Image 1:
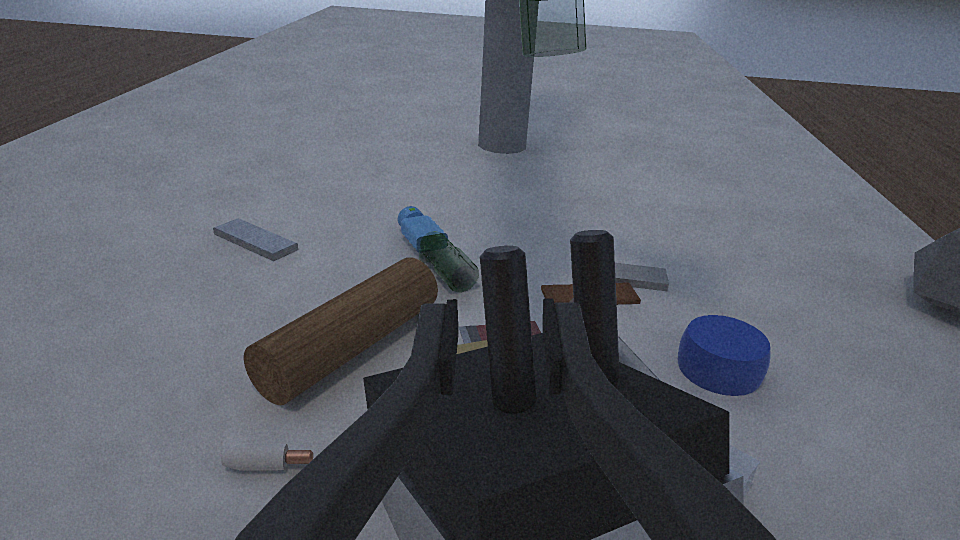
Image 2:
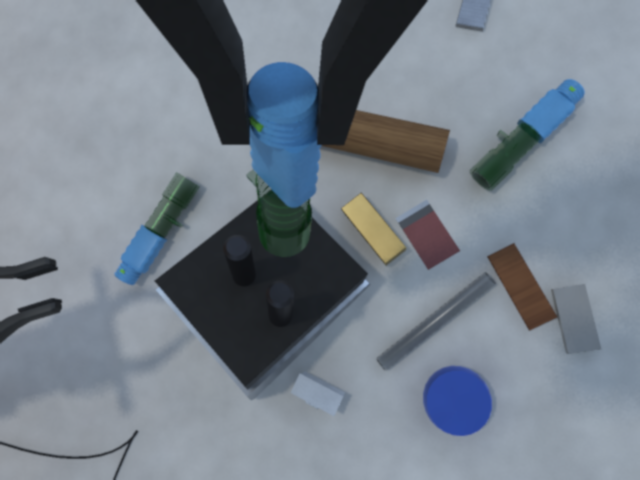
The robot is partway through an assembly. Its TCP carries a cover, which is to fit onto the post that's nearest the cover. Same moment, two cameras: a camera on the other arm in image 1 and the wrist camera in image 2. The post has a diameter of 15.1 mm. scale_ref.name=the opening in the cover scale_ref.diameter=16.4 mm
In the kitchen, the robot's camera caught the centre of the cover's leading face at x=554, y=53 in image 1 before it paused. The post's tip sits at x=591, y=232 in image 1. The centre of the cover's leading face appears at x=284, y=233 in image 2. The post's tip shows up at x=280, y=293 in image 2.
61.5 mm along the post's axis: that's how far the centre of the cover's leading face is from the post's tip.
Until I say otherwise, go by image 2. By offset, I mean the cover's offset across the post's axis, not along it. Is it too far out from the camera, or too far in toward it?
Too far out from the camera, 9.5 mm.
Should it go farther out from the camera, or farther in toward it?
Farther in toward the camera, 9.5 mm.
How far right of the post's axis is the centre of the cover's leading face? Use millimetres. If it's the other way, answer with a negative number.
2.4
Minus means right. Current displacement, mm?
-2.4 mm
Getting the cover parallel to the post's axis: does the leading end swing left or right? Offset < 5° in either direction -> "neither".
neither
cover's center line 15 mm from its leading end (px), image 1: x=551, y=5
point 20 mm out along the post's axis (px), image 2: x=279, y=282
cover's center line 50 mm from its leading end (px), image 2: x=283, y=176
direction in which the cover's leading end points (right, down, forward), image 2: [-0.06, 0.36, 0.93]
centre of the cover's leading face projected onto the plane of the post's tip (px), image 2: x=284, y=275
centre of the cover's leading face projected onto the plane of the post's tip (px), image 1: x=565, y=232
